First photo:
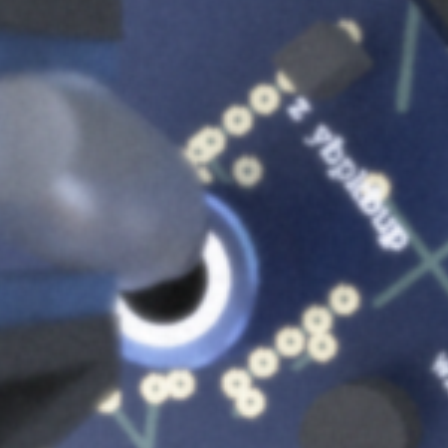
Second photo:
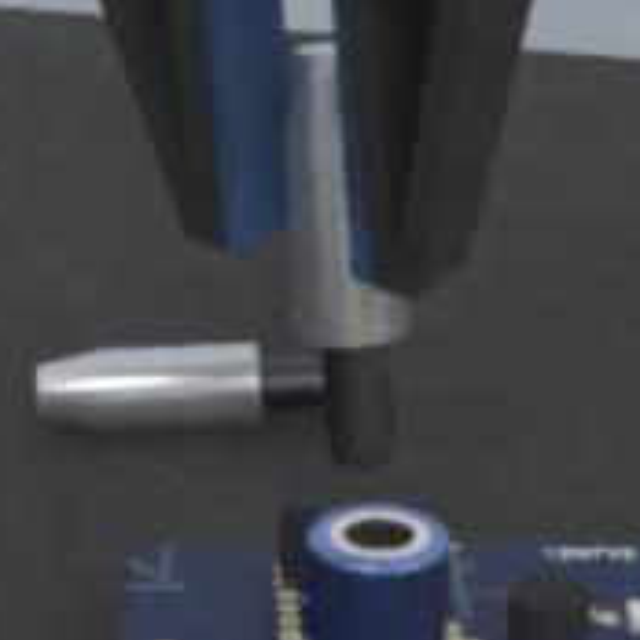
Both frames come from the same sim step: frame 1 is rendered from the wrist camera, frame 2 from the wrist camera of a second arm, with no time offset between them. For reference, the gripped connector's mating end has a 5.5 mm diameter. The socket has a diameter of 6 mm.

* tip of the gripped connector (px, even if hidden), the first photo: (166, 235)
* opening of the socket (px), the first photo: (163, 278)
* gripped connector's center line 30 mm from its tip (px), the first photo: (39, 153)
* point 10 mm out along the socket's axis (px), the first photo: (113, 286)
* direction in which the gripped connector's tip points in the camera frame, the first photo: [0.02, 0.16, 0.99]
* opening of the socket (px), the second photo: (379, 534)
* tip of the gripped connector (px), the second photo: (363, 463)
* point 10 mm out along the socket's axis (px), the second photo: (382, 424)
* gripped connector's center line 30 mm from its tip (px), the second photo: (336, 103)
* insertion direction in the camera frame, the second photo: [0.00, 0.93, 0.37]
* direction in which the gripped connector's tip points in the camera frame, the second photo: [0.08, 0.97, 0.22]
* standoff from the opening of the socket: 5.0 mm
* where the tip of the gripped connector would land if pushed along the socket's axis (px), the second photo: (361, 517)
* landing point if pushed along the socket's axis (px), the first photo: (189, 232)

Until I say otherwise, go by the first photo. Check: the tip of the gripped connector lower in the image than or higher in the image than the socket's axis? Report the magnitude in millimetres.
higher, 2.6 mm

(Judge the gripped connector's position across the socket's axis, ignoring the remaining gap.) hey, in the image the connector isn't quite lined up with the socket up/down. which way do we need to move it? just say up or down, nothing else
down

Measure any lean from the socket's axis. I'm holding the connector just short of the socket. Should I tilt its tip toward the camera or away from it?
Toward the camera.

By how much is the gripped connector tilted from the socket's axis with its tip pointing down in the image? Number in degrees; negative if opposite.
8.6

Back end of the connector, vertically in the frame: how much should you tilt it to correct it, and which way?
8.6°, down

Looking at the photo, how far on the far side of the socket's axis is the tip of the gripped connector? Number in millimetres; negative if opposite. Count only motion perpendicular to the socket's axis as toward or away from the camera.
-2.0

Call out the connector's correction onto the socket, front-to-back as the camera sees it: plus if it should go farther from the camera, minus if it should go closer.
+2.0 mm

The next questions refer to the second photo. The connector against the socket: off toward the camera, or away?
away

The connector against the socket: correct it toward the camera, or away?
toward the camera
